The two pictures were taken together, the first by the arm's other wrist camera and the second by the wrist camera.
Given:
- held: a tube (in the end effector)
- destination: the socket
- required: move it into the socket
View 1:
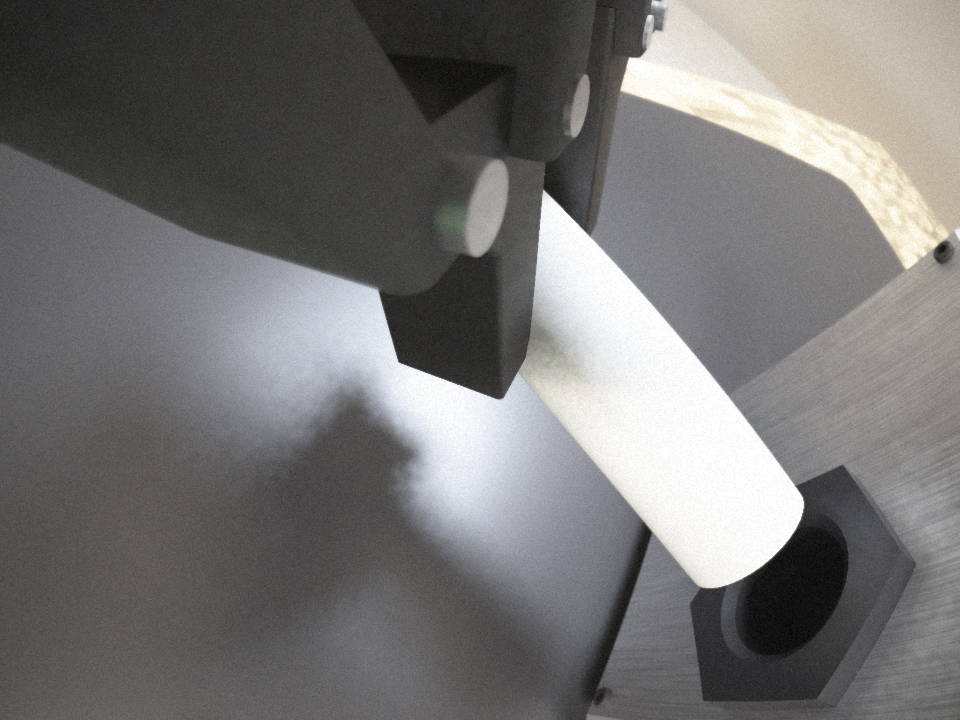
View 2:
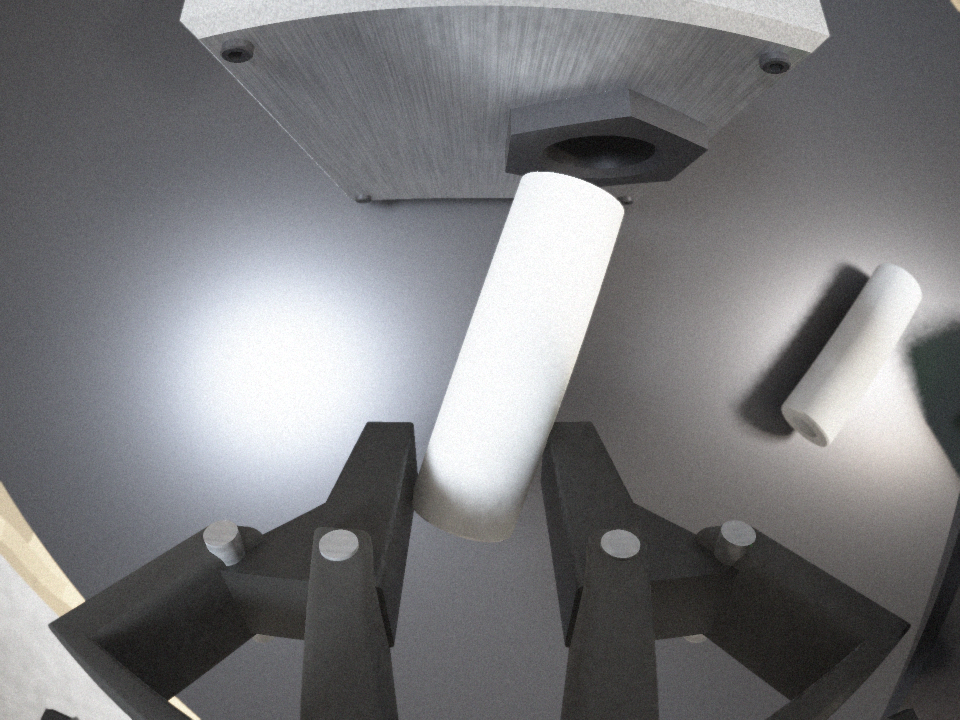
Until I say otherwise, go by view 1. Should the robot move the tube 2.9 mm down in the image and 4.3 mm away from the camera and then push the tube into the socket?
No. That move goes the wrong way. Swing the tube's rear end 16° down in the image and 10° toward the camera, pivoting on its tip. Shift the tube 2.9 mm down in the image and 4.3 mm toward the camera. Then guide it straight in.
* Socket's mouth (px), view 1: [780, 585]
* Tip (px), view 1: [746, 536]
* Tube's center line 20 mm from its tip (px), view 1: [655, 422]
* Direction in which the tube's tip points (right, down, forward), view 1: [0.64, 0.76, -0.13]
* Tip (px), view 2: [572, 197]
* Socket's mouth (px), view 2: [601, 159]
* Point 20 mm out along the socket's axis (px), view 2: [605, 276]
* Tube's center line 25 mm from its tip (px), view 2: [524, 338]
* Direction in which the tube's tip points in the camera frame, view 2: [0.33, -0.94, -0.04]
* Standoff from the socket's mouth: 6.4 mm
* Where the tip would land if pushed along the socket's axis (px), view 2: [570, 161]
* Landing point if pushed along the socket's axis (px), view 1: [775, 556]
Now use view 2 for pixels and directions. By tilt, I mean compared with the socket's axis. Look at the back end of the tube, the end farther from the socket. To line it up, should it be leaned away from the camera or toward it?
Away
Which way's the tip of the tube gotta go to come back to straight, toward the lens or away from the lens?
Toward
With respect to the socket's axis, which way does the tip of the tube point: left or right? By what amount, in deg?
18° right
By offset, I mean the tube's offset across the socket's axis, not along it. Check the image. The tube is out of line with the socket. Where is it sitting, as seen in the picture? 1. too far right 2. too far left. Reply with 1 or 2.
2
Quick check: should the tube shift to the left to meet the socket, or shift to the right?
It should shift to the right.
